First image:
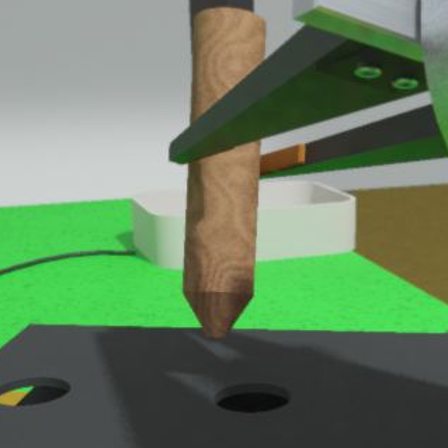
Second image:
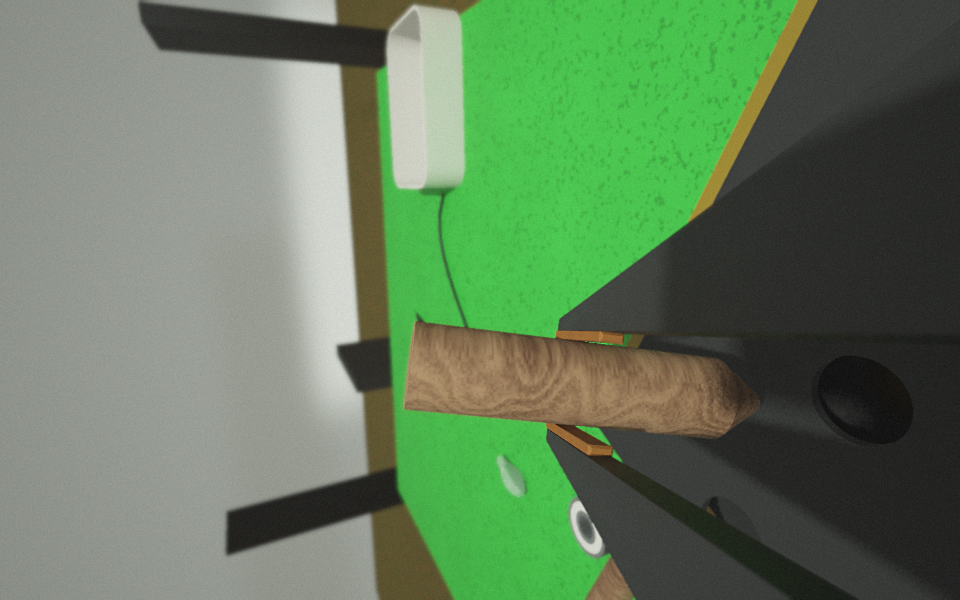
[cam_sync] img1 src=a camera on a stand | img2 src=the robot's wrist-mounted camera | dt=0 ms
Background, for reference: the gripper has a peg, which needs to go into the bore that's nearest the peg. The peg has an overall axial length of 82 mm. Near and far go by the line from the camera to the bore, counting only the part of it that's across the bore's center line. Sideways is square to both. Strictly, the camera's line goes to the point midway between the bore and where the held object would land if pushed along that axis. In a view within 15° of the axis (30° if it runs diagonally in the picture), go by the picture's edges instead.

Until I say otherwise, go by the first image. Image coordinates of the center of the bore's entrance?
(252, 397)

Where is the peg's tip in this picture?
(216, 337)

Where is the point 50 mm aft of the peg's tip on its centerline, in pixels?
(224, 144)

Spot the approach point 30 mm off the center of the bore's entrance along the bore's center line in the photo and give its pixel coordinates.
(248, 281)

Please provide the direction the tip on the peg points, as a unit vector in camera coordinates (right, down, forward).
[-0.05, 1.00, 0.03]

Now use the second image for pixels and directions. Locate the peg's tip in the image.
(753, 402)

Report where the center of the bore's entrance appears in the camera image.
(858, 400)

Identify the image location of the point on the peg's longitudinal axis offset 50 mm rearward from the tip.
(552, 380)

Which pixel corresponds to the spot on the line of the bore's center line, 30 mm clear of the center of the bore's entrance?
(766, 431)

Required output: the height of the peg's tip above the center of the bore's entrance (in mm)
11.5 mm

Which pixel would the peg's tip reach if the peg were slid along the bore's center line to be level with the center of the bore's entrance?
(784, 392)

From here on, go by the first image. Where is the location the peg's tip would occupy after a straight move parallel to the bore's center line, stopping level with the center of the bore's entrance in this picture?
(218, 378)

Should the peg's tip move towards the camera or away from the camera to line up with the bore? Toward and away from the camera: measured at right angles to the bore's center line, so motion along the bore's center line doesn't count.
towards

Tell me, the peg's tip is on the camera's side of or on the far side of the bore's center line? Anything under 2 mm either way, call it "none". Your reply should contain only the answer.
far side

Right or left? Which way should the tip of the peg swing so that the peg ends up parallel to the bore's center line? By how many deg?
right, 5 deg

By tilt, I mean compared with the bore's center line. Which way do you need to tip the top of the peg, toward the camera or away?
toward

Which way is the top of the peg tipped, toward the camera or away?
away
